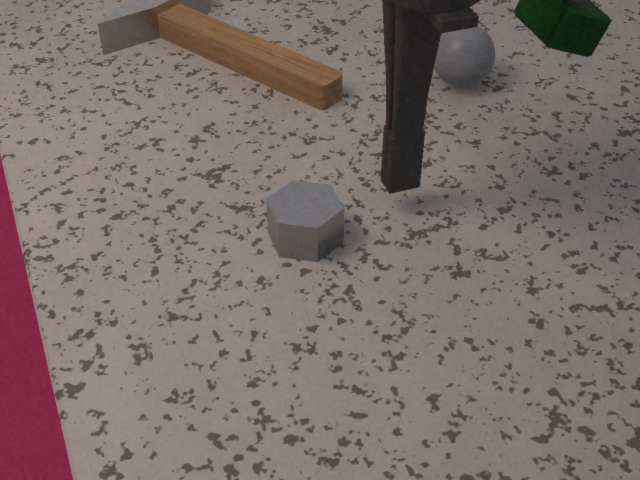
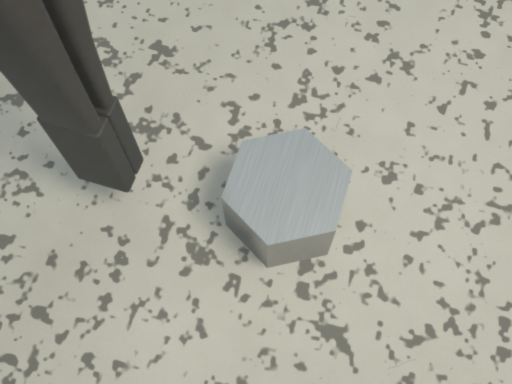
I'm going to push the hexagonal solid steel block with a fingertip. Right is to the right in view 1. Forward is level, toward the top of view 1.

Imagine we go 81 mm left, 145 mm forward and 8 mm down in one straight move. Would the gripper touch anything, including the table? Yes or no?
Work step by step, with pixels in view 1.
Path of the gripper's tip: [400, 183] to [273, 68]
Height above the table: 17 mm to 9 mm
After 109 mm, a finger hits the hammer at [321, 85].
Answer: Yes
